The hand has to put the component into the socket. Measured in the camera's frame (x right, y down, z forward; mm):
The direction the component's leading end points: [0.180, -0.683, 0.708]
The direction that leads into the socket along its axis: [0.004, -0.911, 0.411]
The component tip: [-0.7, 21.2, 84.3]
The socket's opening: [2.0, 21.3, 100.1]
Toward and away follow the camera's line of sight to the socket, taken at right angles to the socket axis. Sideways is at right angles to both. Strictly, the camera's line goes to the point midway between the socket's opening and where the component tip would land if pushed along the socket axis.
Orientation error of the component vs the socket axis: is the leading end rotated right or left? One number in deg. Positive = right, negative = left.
+10
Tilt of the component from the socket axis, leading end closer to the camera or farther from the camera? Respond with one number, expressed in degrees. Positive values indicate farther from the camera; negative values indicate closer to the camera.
+22
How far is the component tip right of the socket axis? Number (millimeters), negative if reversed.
-3
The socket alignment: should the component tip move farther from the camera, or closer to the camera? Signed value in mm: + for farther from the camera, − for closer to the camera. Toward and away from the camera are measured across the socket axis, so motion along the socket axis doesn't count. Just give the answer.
+15
